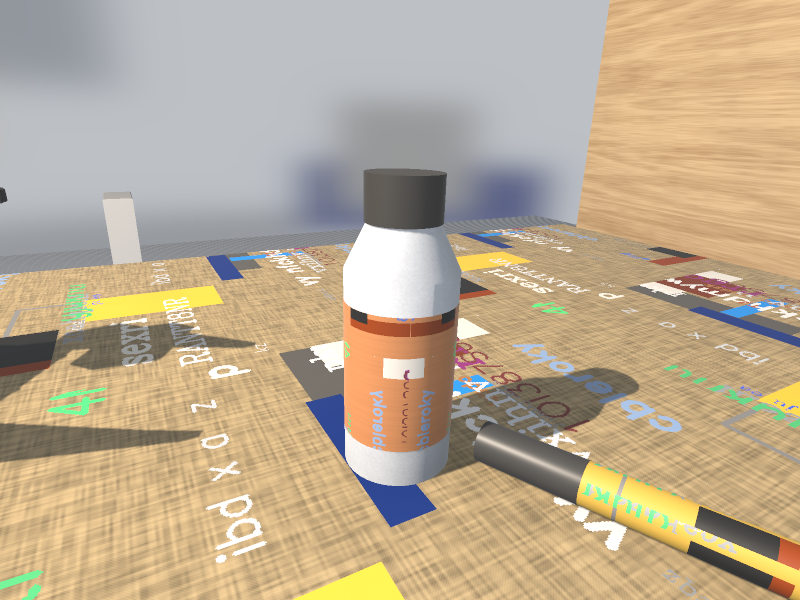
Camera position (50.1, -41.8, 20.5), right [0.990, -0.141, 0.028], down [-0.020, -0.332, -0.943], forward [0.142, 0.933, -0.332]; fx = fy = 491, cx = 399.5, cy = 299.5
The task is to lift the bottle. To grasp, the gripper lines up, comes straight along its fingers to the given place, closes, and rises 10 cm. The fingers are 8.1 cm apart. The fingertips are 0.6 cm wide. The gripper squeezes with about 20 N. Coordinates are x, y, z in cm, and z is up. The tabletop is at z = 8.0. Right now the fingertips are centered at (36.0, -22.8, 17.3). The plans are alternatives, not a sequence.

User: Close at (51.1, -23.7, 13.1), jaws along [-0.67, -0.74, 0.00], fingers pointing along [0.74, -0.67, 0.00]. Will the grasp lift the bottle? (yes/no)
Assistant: no

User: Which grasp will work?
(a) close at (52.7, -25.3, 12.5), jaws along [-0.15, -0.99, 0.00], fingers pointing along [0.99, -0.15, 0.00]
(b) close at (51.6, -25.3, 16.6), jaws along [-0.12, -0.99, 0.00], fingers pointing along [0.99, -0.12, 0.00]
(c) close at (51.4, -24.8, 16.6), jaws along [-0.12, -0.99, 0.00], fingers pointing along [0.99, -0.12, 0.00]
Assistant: (a)

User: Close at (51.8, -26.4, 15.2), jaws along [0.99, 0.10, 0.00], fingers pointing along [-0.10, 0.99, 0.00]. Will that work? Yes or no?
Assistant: No
